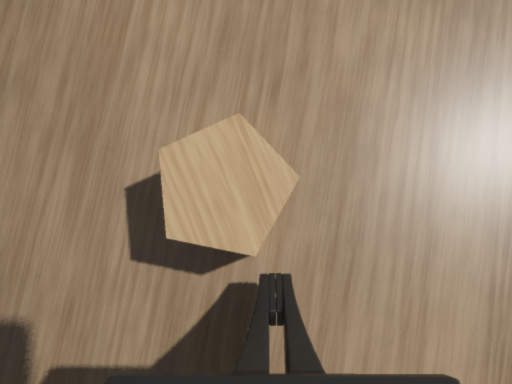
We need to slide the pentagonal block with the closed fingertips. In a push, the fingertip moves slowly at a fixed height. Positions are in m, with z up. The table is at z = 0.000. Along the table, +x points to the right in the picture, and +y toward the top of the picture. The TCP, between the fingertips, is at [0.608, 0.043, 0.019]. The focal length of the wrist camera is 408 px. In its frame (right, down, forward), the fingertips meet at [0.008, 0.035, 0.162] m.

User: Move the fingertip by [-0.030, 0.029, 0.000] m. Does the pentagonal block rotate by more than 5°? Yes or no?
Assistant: Yes

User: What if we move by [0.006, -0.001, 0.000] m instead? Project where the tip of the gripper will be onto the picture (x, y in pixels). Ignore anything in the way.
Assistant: [290, 282]
